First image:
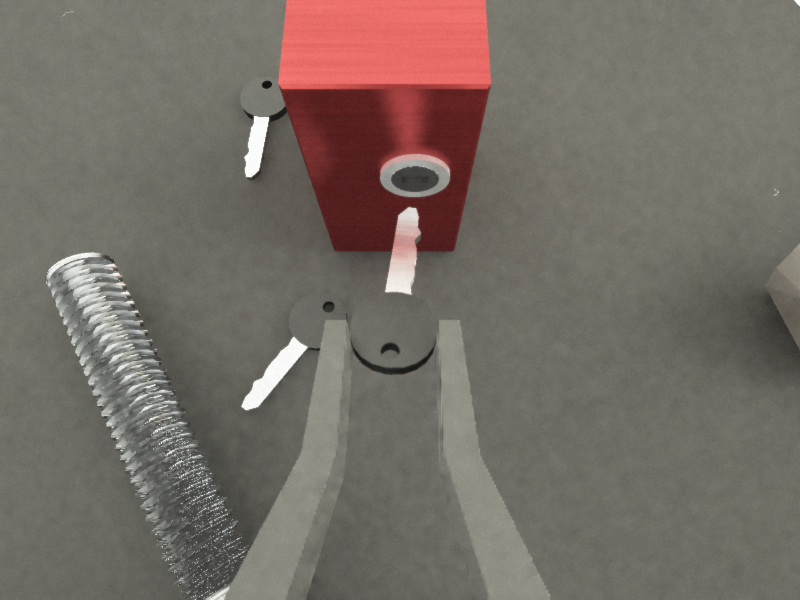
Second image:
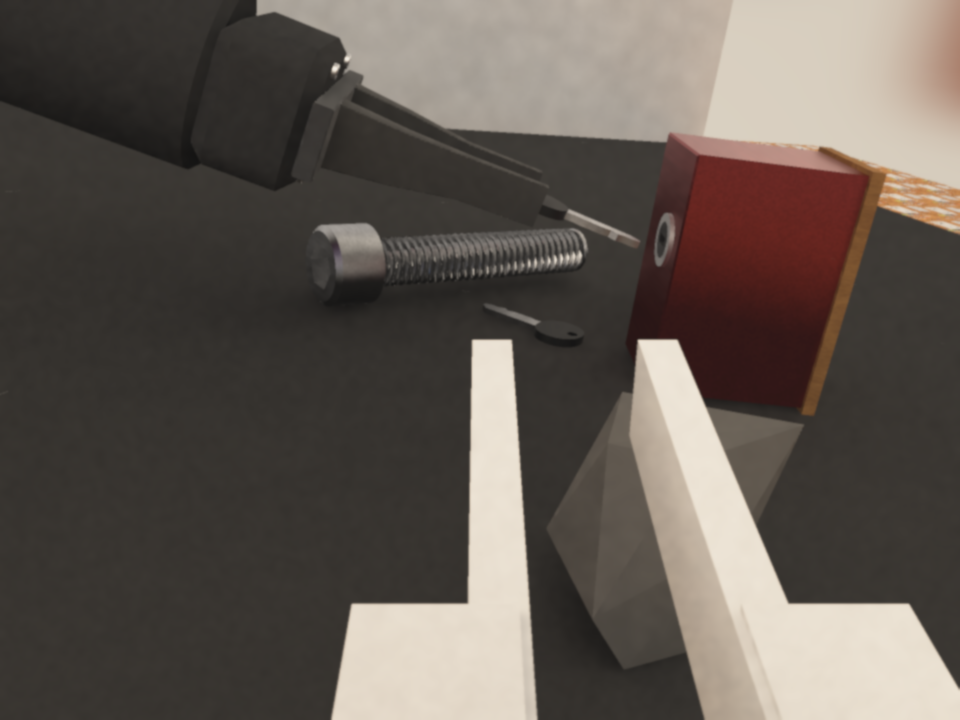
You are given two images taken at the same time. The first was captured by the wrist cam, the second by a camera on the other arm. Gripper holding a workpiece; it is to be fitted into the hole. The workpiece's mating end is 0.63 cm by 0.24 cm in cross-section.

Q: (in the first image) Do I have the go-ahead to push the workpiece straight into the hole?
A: No. Tilt the workpiece's tail end 7° to the right and 15° further from the camera, pivoting on its tip. Shift the workpiece 1 mm to the right and 3 mm nearer to the camera. Then push it straight in.

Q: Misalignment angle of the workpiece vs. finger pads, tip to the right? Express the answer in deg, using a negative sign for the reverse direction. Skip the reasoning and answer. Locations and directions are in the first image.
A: 7
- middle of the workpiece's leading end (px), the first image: (412, 211)
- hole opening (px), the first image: (415, 179)
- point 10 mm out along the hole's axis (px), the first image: (415, 214)
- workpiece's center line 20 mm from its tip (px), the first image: (402, 273)
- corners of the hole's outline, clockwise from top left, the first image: (401, 176), (428, 176), (428, 182), (401, 182)
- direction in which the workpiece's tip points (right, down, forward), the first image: [0.12, -0.82, 0.55]
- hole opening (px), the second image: (662, 239)
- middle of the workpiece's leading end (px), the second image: (638, 244)
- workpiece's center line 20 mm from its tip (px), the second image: (583, 221)
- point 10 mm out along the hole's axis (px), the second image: (633, 236)
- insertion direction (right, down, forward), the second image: [0.99, 0.11, 0.07]
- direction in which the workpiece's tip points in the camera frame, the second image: [0.92, 0.38, 0.06]
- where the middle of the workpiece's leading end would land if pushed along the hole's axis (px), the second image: (660, 247)
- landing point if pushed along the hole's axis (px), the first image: (412, 185)

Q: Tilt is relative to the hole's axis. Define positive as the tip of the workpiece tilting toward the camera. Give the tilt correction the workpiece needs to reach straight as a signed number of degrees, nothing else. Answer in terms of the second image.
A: -3

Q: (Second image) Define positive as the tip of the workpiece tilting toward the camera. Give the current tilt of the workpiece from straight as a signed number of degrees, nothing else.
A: 3

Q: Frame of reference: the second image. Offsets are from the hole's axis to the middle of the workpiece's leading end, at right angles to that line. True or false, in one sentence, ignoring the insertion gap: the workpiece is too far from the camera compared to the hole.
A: True, it is too far from the camera.

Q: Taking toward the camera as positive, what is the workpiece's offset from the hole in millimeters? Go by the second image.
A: -1 mm
